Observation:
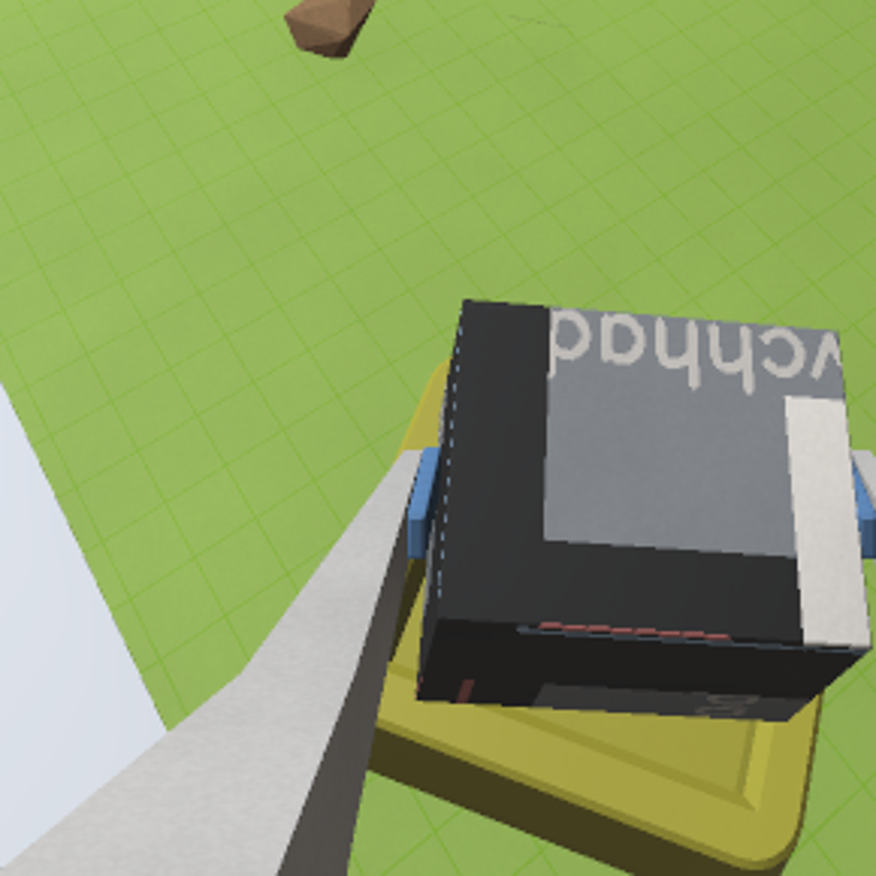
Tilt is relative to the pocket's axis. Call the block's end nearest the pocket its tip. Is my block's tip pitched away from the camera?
Yes.
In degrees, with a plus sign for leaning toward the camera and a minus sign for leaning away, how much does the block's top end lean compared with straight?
+7°
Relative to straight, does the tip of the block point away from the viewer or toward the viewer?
away
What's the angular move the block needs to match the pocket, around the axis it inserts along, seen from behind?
17 degrees clockwise
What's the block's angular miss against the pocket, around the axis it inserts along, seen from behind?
17 degrees counterclockwise
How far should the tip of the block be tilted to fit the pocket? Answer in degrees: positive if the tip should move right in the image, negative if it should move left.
+6°
